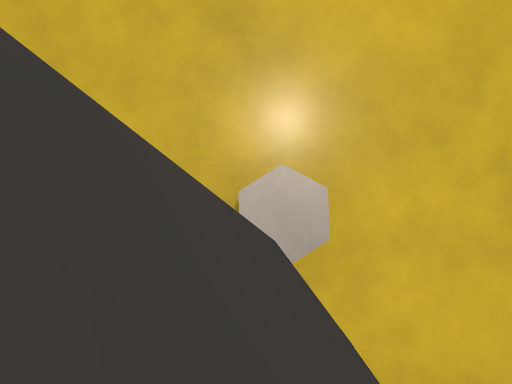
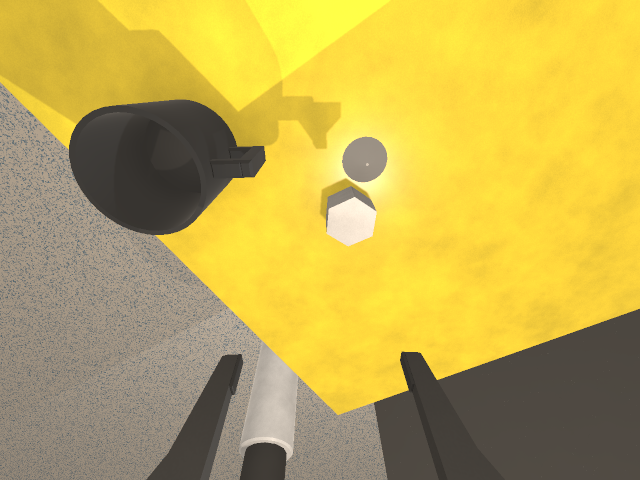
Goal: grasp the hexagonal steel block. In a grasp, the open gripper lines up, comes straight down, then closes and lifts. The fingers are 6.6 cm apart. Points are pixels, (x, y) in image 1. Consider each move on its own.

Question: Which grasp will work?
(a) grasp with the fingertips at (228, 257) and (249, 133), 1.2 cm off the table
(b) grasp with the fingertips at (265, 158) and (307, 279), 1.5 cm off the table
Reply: (b)

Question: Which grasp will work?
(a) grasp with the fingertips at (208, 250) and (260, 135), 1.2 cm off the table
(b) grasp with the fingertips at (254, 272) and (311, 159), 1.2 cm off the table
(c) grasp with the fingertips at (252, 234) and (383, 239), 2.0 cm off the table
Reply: (b)

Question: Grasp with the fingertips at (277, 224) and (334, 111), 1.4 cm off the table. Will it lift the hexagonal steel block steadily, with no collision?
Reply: No.

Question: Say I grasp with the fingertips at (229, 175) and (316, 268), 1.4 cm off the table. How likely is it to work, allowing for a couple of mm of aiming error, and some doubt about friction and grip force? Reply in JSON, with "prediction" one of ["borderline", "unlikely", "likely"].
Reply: {"prediction": "likely"}

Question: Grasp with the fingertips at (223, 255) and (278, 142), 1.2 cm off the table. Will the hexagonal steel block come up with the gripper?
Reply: No

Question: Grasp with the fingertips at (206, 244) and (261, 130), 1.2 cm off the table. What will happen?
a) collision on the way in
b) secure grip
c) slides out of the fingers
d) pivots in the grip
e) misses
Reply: a

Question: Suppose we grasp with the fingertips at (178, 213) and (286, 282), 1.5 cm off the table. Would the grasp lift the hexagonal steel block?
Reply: No

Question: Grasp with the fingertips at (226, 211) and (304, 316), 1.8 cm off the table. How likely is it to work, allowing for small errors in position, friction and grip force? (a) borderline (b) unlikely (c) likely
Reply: b
